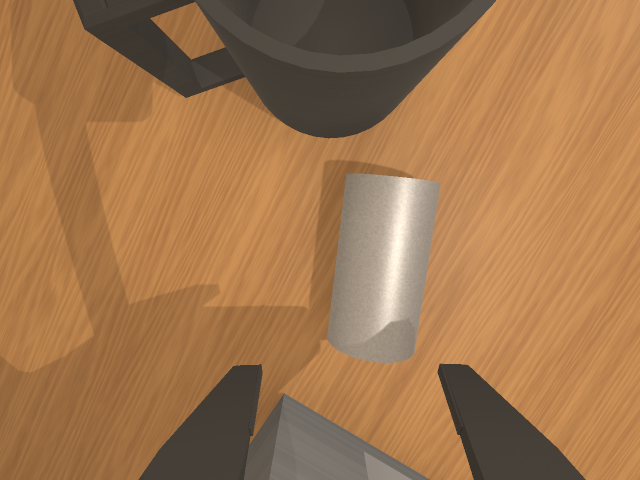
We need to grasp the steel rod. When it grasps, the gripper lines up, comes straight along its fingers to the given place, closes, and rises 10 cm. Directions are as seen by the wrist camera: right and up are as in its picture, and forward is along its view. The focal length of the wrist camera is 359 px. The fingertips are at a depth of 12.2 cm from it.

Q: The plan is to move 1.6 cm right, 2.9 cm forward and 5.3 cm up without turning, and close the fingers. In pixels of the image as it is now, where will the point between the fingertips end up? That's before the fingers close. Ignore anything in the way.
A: (383, 218)

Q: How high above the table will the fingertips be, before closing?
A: 3.3 cm

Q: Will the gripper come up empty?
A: Yes
